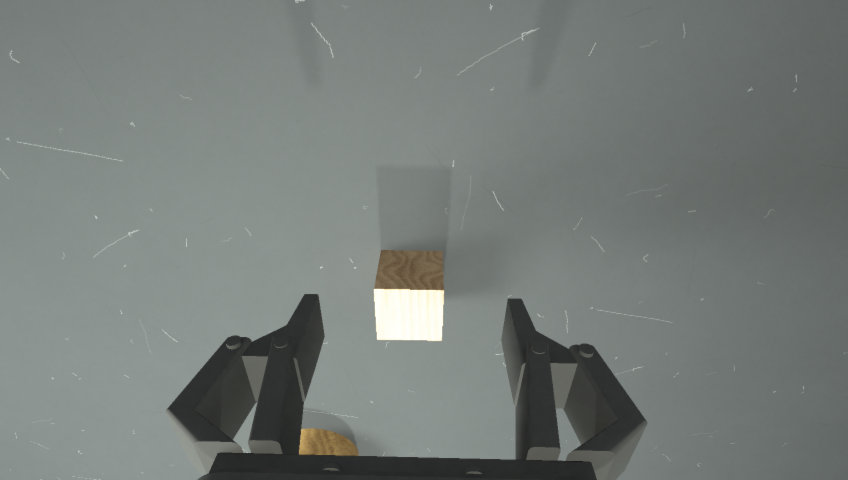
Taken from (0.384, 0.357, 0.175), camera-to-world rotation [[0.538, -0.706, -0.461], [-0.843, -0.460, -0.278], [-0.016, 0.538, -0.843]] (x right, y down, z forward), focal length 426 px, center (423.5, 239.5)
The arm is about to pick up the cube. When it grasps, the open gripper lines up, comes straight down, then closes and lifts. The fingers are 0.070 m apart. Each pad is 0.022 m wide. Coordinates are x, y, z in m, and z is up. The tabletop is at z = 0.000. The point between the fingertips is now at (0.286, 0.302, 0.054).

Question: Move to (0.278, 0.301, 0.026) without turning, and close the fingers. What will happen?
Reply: It's held firmly, and lifts cleanly.

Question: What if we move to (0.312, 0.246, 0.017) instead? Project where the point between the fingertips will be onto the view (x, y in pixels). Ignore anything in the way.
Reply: (547, 277)

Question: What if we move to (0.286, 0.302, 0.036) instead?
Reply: (414, 288)

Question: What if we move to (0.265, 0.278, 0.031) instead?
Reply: (434, 332)
